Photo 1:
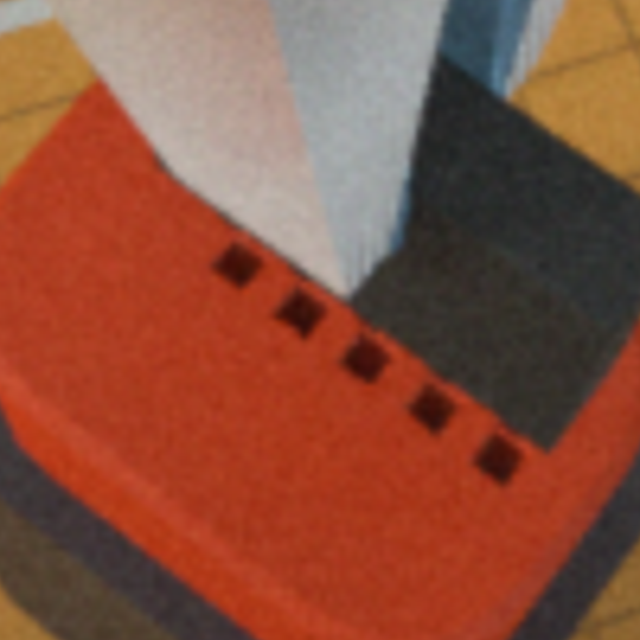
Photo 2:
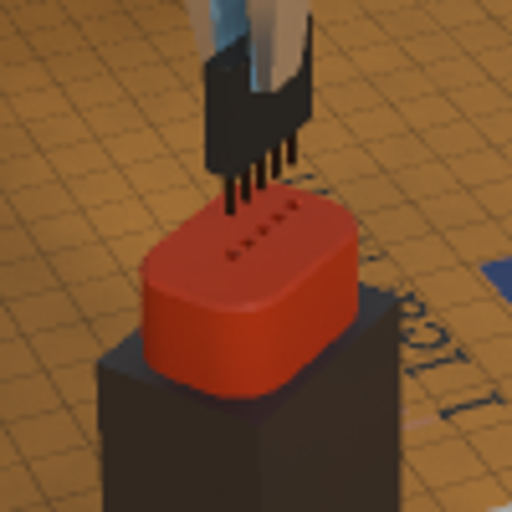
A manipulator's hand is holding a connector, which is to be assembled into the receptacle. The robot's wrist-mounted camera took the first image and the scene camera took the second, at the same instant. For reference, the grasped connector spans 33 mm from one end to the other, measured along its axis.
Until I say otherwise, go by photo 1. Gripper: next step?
It's lined up and straight, so push it straight in.

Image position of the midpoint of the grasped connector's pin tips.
(373, 317)

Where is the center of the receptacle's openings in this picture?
(367, 358)

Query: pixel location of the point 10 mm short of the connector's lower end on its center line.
(381, 264)

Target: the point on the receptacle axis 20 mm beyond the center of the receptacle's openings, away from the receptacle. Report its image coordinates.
(383, 257)

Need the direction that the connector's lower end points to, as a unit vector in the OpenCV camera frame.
[-0.01, 0.38, 0.93]

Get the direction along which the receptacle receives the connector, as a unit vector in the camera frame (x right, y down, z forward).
[-0.01, 0.38, 0.93]

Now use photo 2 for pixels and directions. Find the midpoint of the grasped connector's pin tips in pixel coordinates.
(261, 188)

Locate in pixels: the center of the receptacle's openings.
(261, 229)

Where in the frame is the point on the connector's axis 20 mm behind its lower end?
(259, 96)

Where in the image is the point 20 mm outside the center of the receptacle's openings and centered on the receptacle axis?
(260, 138)

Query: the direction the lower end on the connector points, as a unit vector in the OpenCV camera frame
[0.00, 0.89, 0.46]

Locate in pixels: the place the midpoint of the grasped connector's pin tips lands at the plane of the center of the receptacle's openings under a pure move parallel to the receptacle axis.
(262, 229)

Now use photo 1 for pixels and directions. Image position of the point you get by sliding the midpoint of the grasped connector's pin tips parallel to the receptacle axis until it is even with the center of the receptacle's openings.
(367, 358)
